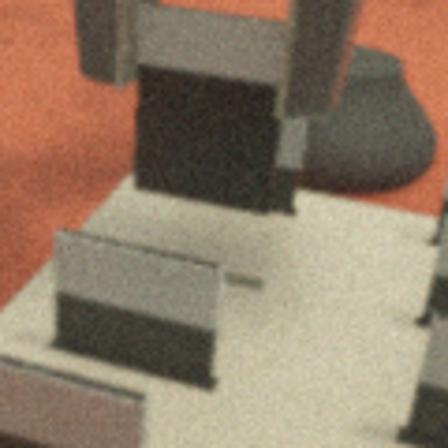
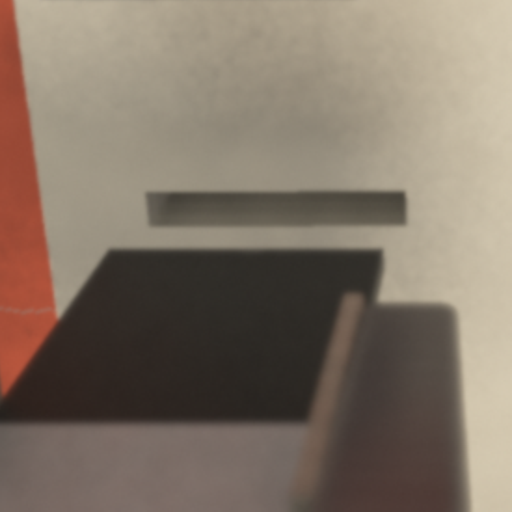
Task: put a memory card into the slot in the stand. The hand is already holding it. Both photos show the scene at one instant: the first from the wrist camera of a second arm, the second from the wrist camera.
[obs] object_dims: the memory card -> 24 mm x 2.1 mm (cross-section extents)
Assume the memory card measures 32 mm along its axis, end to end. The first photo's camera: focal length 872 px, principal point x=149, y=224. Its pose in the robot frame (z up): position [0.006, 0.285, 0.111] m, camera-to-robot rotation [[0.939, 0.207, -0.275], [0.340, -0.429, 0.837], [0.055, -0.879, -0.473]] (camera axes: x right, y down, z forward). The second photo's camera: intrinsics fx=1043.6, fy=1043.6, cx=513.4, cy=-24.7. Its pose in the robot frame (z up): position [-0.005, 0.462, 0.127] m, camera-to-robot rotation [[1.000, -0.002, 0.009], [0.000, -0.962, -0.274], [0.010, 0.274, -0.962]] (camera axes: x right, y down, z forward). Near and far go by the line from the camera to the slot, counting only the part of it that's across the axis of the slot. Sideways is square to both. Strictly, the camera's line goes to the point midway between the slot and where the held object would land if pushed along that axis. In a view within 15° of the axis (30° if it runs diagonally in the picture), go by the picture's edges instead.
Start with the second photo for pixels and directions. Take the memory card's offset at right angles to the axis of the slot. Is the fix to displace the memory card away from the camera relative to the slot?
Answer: Yes

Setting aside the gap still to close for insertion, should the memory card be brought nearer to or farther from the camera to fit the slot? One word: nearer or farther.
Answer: farther

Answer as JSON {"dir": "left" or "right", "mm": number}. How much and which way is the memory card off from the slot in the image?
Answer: {"dir": "left", "mm": 0.7}

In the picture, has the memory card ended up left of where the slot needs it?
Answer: Yes

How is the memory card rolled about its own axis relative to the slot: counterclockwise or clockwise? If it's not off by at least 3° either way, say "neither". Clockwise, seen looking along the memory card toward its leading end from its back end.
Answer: neither

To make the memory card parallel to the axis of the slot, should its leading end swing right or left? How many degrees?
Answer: left, 1°
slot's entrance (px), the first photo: x=191, y=268
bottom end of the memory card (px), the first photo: x=200, y=201
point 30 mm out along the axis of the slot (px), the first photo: x=205, y=105
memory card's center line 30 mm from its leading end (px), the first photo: x=215, y=25
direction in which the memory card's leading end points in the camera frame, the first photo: [-0.05, 0.88, 0.47]
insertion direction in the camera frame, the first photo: [-0.05, 0.88, 0.47]
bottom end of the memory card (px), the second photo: x=247, y=257
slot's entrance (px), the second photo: x=276, y=209
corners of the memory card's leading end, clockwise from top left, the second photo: x=109, y=247, x=383, y=247, x=384, y=268, x=112, y=268
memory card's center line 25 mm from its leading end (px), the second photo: x=153, y=463
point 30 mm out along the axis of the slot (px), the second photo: x=190, y=413
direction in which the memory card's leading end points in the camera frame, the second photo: [0.00, -0.27, 0.96]
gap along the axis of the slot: 1.22 cm
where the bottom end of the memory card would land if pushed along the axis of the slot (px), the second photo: x=276, y=192
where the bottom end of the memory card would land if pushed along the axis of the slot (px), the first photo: x=194, y=263
